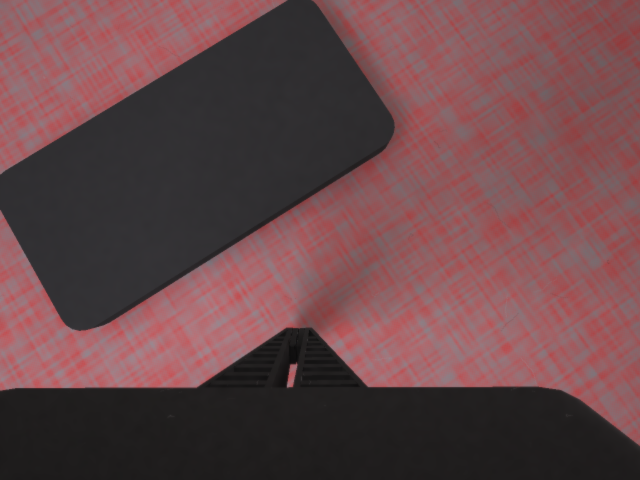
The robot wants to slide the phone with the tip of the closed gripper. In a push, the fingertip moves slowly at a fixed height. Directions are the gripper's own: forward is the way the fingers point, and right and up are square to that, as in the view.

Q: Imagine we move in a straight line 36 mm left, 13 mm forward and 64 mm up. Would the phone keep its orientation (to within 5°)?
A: Yes
